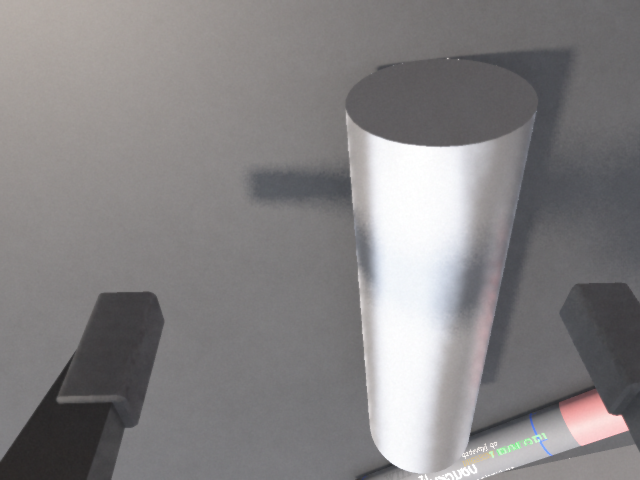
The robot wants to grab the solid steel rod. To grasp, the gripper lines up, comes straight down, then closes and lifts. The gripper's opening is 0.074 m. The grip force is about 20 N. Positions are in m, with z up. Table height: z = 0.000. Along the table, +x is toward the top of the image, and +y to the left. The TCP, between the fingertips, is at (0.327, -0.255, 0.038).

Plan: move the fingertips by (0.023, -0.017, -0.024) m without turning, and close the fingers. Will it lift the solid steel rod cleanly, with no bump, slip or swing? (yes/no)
no

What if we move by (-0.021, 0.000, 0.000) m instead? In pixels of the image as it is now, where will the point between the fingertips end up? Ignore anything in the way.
(358, 368)

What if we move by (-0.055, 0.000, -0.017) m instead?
(347, 386)

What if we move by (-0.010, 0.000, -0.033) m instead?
(349, 227)

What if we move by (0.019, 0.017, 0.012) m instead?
(257, 281)

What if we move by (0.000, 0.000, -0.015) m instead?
(358, 247)
